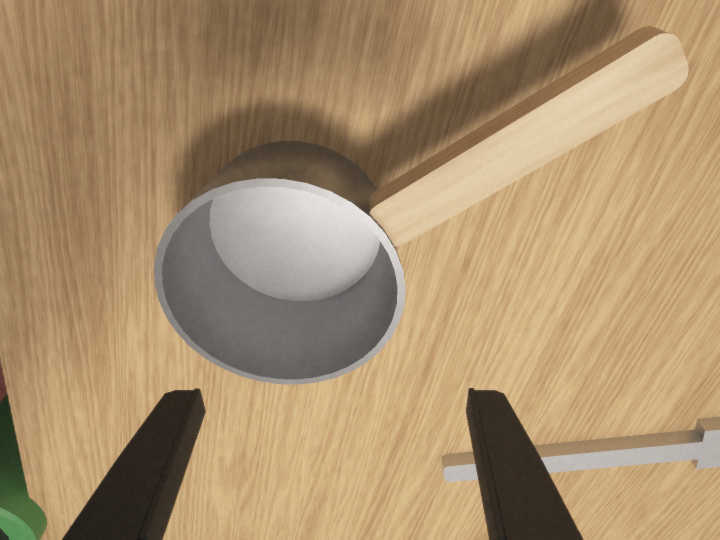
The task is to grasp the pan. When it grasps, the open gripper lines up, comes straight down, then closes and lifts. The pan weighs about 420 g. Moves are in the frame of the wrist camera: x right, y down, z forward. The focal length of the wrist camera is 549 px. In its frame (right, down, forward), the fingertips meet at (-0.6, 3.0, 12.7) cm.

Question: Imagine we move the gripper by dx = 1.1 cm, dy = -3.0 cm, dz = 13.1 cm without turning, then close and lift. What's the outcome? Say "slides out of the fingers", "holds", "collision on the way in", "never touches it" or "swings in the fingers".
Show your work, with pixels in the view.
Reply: Open fingertips: (306, 270) and (436, 269)
Their height above the table: 4.4 cm
Way in: clear.
The fingers overlap it by 1.6 cm from their tips.
Width at the pads: 0.4 cm
Once gripped, the pads press on it about 5° from head-on.
Weight: about 420 g
Center of mass: (305, 243), 4.5 cm horizontally from the middle of where it's gripped
The pads can hold that.
Answer: holds

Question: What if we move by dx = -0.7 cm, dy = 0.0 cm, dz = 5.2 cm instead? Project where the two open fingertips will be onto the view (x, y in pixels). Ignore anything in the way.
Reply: (227, 362) and (414, 361)

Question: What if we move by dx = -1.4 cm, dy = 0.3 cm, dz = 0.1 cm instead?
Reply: (146, 409) and (406, 409)

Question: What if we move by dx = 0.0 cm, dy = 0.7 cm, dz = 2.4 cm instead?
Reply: (228, 402) and (449, 402)

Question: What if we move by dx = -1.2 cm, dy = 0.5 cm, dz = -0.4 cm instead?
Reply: (143, 427) and (414, 428)
